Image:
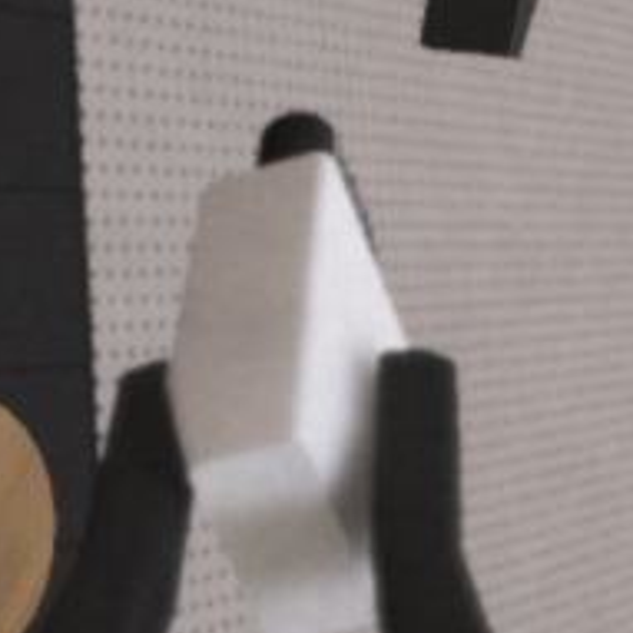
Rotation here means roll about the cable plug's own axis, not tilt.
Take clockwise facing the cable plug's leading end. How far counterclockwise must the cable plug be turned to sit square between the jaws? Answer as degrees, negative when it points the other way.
15
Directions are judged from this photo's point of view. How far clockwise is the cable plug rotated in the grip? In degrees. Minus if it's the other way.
-15
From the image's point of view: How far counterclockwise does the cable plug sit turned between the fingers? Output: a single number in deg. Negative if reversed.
15
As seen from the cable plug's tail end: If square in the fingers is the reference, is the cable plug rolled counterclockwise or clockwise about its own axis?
counterclockwise
